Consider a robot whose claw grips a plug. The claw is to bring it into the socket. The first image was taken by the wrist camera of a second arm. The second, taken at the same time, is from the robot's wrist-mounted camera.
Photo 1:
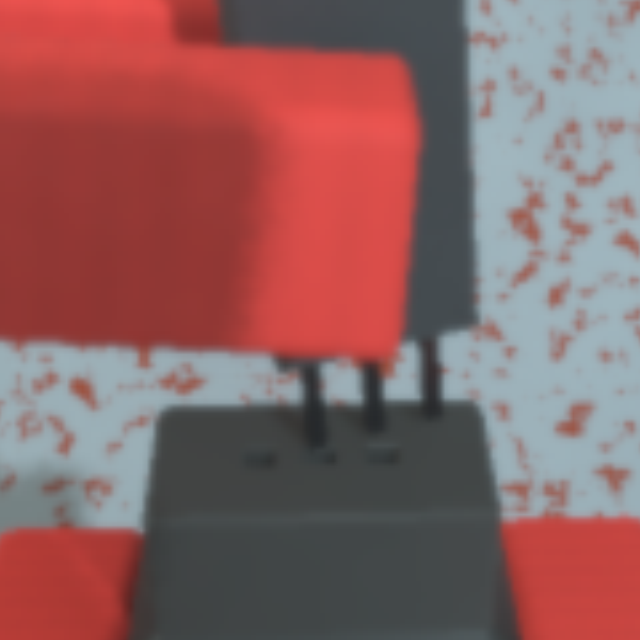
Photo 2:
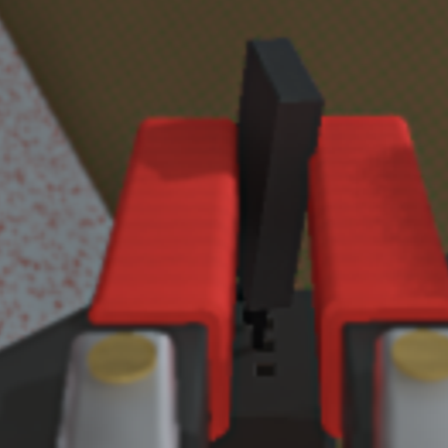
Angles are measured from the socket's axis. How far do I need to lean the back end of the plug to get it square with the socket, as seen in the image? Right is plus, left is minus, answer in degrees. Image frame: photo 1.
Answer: 4°
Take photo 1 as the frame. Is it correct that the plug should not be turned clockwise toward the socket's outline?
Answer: No
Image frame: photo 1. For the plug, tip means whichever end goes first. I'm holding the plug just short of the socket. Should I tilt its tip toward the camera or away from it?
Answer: Toward the camera.
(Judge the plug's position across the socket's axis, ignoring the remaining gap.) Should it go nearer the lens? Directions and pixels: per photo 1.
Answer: Yes
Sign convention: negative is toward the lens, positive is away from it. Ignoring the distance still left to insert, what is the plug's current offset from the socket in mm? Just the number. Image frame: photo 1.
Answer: 1.9
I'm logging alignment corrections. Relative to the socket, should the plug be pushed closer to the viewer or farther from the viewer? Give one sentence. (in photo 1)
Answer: It should be pushed closer to the viewer.
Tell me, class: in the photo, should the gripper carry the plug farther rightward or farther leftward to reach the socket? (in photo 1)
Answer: It should carry it farther leftward.
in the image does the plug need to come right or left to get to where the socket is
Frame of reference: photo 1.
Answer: left
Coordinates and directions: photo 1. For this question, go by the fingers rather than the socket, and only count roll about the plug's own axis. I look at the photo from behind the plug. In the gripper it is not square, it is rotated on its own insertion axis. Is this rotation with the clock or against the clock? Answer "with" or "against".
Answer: against
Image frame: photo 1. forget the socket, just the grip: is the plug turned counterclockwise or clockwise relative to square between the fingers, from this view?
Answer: counterclockwise
